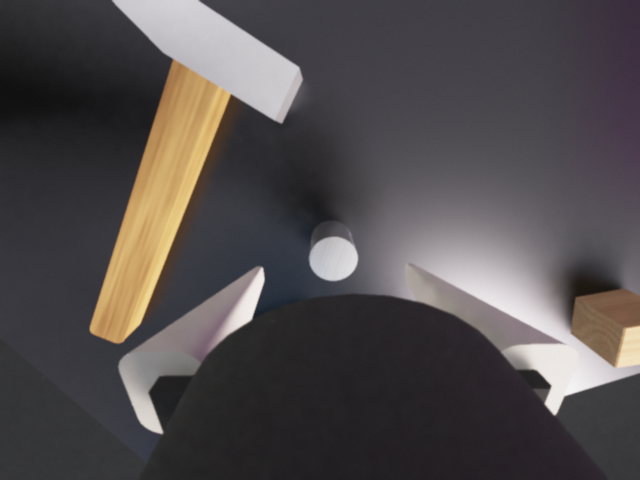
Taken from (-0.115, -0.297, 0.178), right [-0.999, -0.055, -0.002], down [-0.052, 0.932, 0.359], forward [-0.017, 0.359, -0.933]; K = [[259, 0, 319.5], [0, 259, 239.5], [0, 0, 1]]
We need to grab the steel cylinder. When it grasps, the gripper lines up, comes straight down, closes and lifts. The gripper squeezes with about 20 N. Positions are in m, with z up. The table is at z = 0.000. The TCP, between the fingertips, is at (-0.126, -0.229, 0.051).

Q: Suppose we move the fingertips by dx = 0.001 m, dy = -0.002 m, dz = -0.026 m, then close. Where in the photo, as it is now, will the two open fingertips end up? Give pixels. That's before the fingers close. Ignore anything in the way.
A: (270, 252) and (391, 249)

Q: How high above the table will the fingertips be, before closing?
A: 0.025 m

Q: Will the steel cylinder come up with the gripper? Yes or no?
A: Yes
